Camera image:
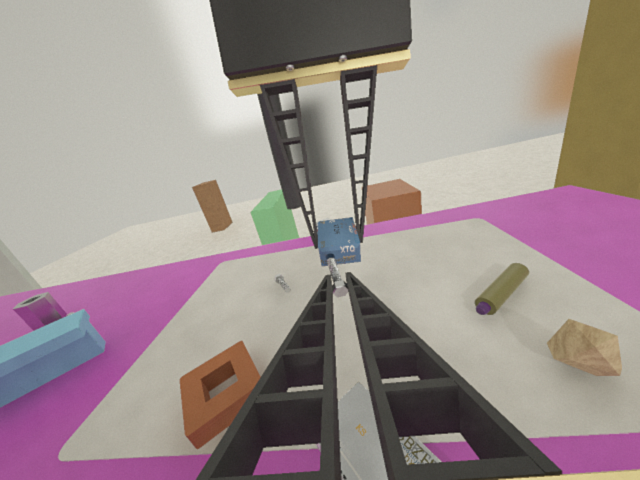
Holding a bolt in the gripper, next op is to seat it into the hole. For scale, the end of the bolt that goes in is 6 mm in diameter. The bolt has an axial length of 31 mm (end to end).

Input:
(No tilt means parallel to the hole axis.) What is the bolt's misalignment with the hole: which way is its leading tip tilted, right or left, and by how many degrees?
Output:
Left, 8 degrees
